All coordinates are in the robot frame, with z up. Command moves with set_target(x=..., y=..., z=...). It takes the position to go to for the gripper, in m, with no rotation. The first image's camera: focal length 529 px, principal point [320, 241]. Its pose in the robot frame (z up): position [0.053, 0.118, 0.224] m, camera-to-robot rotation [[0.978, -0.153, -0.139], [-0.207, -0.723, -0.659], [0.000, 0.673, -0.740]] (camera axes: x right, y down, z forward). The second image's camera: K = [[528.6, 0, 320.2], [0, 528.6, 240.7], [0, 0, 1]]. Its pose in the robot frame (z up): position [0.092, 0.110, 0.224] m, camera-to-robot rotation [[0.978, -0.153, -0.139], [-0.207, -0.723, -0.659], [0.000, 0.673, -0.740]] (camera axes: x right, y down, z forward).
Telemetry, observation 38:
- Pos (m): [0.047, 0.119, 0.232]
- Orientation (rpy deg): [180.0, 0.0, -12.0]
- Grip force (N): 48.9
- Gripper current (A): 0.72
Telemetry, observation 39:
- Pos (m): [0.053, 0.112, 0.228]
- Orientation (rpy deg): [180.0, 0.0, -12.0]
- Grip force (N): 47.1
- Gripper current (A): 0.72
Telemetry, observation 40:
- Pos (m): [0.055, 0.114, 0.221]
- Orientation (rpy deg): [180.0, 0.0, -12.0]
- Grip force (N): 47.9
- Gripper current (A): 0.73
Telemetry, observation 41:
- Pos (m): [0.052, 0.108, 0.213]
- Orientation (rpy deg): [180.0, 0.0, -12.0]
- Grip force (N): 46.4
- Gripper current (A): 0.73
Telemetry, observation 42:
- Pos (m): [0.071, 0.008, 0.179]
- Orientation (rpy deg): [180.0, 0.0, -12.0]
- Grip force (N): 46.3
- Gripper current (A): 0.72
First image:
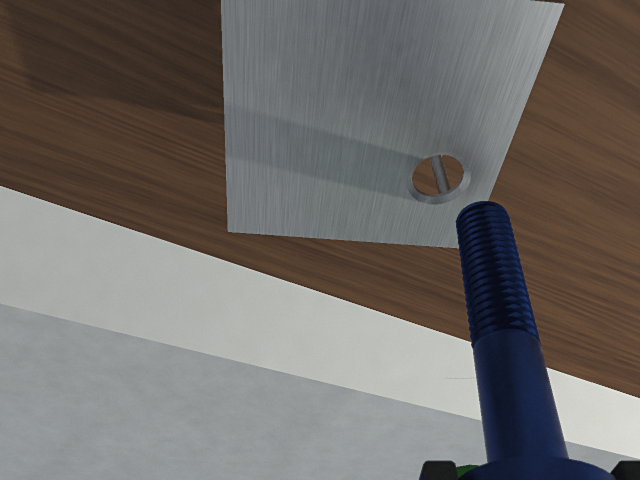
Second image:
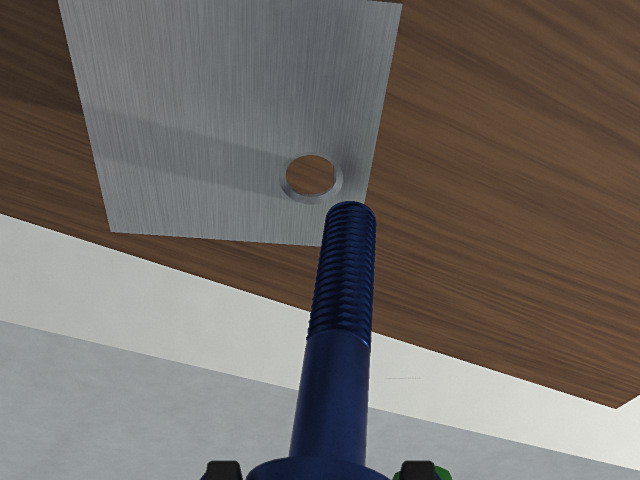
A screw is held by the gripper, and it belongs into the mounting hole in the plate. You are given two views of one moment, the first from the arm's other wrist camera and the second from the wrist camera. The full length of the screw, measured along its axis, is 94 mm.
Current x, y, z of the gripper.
[0.071, 0.008, 0.179]
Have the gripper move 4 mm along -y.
set_target(x=0.071, y=0.004, z=0.179)
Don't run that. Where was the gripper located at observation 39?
[0.053, 0.112, 0.228]
